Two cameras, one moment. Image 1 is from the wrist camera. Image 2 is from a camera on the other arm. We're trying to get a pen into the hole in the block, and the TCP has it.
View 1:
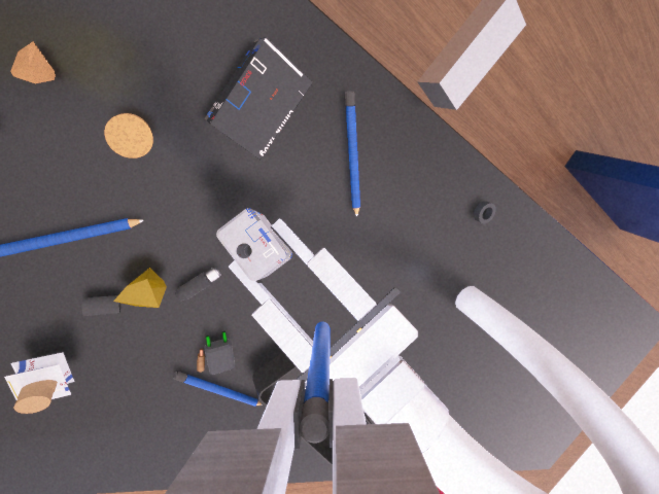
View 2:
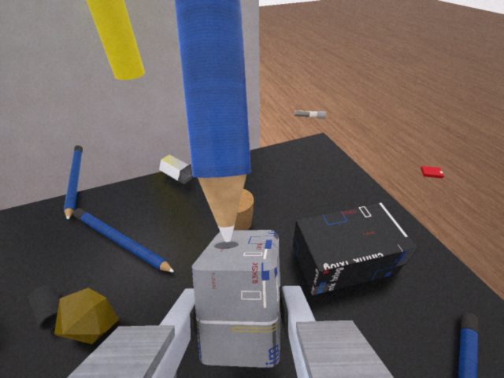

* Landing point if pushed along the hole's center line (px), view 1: (324, 316)
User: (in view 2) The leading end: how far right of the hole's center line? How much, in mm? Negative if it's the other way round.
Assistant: 0.4
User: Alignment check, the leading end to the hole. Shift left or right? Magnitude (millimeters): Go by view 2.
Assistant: 0.4 mm left
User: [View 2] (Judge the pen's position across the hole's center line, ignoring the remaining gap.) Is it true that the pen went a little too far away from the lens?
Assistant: No
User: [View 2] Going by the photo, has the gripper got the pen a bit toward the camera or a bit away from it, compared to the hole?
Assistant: A bit toward the camera, 83.8 mm.
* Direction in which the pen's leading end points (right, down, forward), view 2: [0.05, 0.98, 0.20]
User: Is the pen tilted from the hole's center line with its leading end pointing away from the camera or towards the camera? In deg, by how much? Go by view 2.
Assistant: 2 deg away
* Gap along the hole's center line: 29.4 mm
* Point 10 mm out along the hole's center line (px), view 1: (240, 251)
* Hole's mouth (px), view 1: (243, 250)
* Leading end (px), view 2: (227, 240)
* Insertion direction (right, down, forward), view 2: [0.04, 0.98, 0.17]
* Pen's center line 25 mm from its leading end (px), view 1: (322, 333)
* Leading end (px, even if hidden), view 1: (322, 324)
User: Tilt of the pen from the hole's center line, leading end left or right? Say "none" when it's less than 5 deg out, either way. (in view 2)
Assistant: none
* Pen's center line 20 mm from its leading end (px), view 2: (218, 128)
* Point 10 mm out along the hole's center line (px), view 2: (225, 224)
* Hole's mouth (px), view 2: (226, 244)
